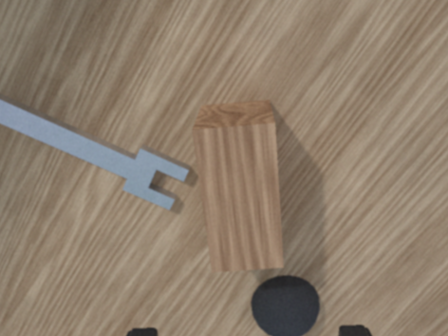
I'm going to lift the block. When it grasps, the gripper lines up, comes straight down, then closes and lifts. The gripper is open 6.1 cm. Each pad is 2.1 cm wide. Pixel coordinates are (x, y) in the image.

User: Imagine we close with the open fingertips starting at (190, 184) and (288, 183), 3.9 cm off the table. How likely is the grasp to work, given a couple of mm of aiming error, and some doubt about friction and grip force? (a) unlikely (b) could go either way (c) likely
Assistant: c
